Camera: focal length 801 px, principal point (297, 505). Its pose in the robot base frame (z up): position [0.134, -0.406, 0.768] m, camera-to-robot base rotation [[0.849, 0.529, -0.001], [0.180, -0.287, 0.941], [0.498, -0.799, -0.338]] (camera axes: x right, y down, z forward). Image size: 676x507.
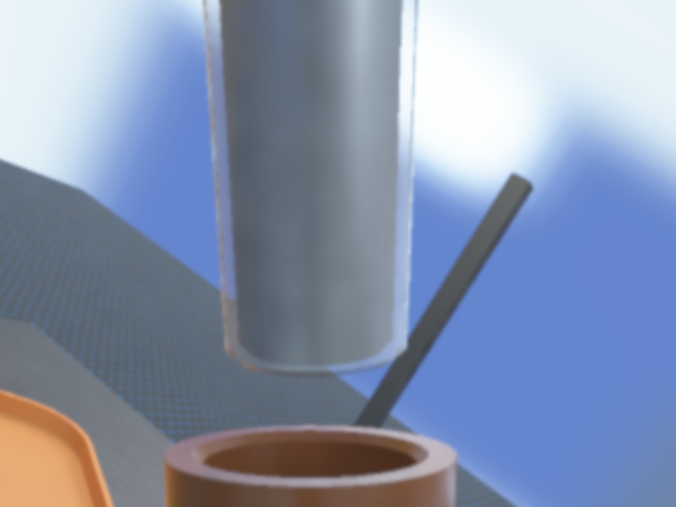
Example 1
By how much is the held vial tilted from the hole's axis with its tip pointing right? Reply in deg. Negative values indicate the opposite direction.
1
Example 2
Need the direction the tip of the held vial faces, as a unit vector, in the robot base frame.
[0.49, 0.18, -0.85]
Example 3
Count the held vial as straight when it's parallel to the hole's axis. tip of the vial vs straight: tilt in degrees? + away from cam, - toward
+11°
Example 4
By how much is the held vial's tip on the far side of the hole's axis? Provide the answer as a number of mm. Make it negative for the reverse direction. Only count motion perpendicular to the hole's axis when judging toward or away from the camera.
4.6
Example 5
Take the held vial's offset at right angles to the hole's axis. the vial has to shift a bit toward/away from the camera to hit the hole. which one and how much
toward, 4.6 mm
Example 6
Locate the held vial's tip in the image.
(315, 352)
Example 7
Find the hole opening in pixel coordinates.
(309, 450)
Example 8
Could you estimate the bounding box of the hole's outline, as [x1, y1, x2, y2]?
[202, 431, 418, 475]
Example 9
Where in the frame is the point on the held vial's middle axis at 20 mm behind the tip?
(313, 168)
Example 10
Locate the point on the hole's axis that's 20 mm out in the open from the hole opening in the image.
(310, 270)
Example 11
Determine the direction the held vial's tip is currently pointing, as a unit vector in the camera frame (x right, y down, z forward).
[0.02, 0.89, 0.45]
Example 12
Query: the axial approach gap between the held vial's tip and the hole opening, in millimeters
10.8
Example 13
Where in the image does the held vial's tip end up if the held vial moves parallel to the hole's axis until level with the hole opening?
(315, 443)
